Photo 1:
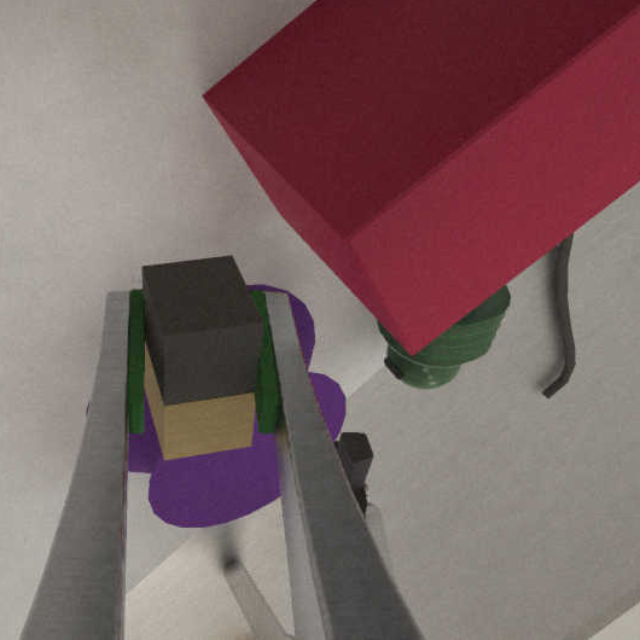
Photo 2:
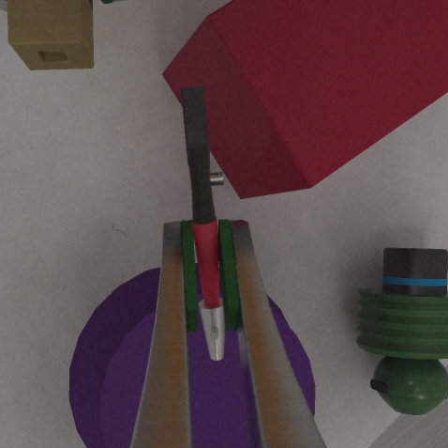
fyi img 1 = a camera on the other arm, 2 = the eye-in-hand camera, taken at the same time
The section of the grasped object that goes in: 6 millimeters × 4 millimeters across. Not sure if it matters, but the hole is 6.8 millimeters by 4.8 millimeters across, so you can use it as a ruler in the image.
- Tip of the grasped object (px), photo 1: [358, 446]
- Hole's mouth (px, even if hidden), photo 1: [195, 417]
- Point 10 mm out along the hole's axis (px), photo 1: [194, 461]
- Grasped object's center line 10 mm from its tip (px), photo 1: [349, 476]
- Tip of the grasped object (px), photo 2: [192, 88]
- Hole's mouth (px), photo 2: [53, 57]
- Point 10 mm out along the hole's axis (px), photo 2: [54, 111]
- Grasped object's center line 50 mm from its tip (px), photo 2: [216, 356]
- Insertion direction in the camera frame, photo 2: [-0.02, -1.00, 0.02]
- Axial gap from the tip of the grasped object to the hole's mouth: 7.6 mm
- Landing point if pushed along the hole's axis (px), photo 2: [191, 45]
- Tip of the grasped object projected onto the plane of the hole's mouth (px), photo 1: [365, 412]
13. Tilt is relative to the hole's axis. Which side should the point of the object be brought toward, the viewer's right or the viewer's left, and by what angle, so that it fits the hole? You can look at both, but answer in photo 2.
The viewer's right, 5°
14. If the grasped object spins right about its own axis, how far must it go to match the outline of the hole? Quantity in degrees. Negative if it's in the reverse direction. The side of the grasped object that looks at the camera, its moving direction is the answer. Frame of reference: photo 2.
+3
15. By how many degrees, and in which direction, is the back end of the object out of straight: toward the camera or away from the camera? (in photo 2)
11°, away from the camera
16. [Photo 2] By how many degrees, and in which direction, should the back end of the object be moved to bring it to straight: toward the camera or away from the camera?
11°, toward the camera
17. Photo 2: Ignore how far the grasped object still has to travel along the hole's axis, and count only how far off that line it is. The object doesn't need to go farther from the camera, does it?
Yes, it does.
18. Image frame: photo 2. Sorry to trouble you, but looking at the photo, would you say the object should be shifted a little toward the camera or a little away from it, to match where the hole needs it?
away
